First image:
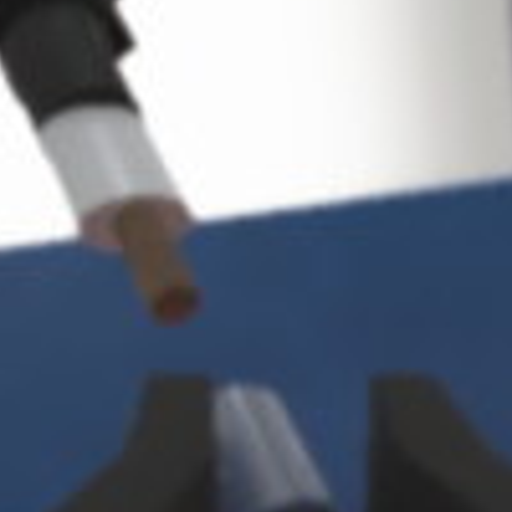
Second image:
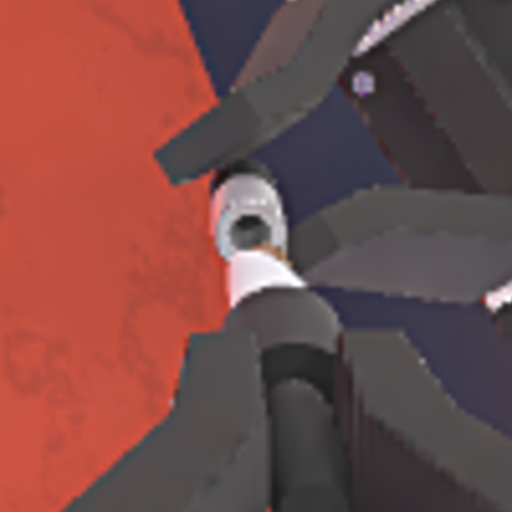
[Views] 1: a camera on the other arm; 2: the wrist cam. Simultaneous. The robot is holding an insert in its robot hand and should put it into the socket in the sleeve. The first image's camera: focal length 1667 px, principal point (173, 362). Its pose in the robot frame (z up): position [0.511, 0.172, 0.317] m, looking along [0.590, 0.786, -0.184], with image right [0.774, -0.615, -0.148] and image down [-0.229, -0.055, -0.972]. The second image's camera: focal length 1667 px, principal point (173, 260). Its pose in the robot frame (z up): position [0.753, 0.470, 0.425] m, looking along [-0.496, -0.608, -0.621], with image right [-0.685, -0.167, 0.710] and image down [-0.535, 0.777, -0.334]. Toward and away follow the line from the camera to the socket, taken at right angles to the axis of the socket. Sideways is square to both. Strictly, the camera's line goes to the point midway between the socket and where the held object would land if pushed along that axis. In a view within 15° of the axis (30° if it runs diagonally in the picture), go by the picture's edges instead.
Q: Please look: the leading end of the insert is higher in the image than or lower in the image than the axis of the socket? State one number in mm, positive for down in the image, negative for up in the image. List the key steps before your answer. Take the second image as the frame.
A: Tip at (265, 264), socket at (250, 234)
Gap along the axis ≈ 19.6 mm
Pushed straight in, it lands at (259, 231)
Its miss has a component of 3.0 px up in the image
Scale that way ≈ 6.35 px/mm
Offset = 3.0 / 6.35 = 0.5 mm
So: -0.5

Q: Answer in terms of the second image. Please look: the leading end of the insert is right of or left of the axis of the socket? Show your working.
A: Tip at (265, 264), socket at (250, 234)
Gap along the axis ≈ 19.6 mm
Pushed straight in, it lands at (259, 231)
Its miss has a component of 9.1 px right
Scale that way ≈ 6.54 px/mm
Offset = 9.1 / 6.54 = 1.4 mm
So: Right

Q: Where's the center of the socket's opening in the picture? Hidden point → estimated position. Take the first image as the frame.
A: (231, 423)

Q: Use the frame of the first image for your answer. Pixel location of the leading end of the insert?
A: (175, 305)

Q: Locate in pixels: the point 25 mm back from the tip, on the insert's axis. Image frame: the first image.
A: (119, 188)

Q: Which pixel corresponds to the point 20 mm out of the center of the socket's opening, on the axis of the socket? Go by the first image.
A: (177, 312)

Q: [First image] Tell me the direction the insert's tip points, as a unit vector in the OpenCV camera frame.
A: [0.29, 0.62, -0.73]

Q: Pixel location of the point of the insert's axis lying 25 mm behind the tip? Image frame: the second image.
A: (275, 314)

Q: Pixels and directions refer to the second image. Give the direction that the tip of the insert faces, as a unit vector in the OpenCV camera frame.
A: [0.01, -0.25, 0.97]

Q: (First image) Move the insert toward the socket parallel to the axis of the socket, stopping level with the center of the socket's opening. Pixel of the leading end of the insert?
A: (228, 414)

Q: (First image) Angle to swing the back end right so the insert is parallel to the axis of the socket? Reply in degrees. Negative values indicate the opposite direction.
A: 0
